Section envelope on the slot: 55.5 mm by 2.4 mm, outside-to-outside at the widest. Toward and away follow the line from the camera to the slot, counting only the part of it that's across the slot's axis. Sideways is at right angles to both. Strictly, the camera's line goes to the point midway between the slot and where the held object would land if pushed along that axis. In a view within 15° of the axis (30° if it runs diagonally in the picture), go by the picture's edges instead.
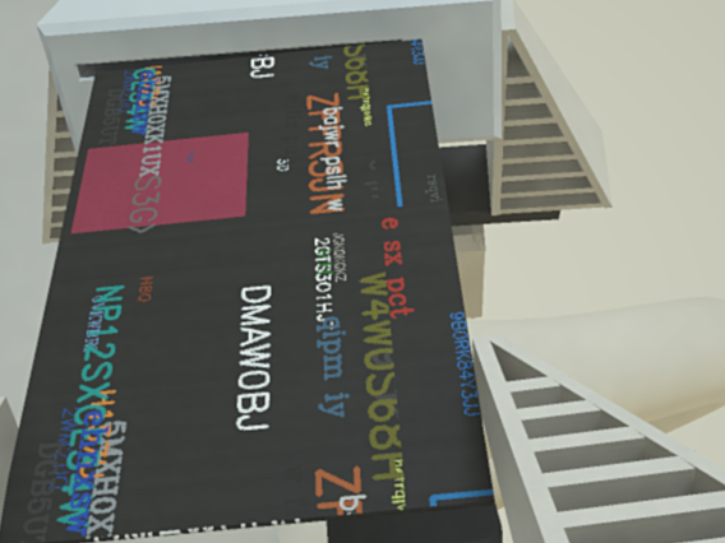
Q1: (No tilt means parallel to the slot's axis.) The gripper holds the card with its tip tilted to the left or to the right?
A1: The tip is tilted to the left.
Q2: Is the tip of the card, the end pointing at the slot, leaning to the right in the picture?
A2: No
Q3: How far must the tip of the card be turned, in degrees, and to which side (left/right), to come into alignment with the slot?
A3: 10.1 degrees, right
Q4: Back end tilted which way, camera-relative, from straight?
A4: Away from the camera.
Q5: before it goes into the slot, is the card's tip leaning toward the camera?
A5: yes
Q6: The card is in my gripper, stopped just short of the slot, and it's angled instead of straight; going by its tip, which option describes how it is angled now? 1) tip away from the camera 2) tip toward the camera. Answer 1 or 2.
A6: 2
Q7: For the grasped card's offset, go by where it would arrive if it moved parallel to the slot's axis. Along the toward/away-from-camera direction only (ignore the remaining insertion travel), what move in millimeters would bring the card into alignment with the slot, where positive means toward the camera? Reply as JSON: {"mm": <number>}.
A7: {"mm": -3.3}
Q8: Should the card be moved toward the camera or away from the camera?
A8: away from the camera
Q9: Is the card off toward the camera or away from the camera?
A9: toward the camera
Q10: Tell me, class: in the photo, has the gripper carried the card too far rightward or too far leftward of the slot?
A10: It has carried it too far rightward.
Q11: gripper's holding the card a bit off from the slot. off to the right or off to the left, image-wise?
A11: to the right
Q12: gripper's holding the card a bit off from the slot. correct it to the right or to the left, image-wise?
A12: to the left
